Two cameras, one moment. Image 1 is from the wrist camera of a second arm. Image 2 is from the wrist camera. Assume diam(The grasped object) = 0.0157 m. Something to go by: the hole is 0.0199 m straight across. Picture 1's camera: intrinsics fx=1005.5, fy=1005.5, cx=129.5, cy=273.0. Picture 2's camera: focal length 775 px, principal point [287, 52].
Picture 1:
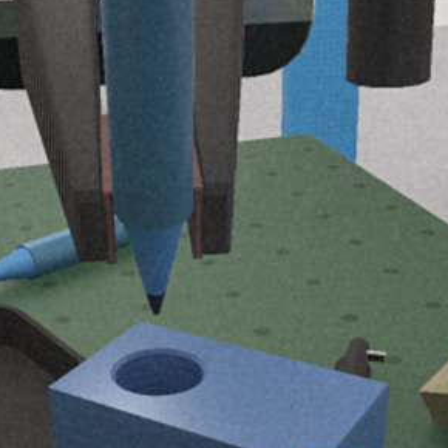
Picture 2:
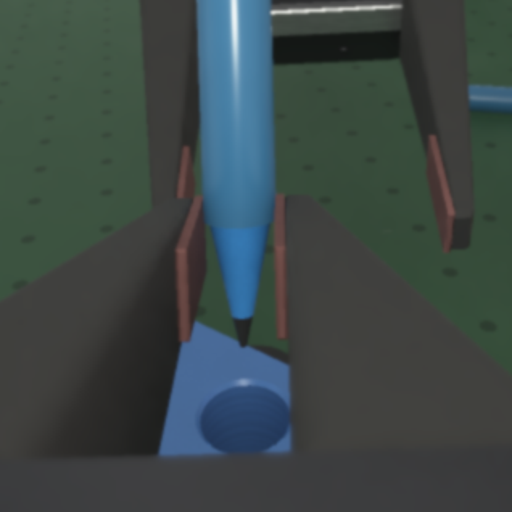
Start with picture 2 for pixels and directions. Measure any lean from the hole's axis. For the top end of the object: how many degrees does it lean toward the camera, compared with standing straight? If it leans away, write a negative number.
-16°

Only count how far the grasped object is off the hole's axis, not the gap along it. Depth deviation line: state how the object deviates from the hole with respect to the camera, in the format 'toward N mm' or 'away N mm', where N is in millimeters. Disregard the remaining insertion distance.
away 3.1 mm
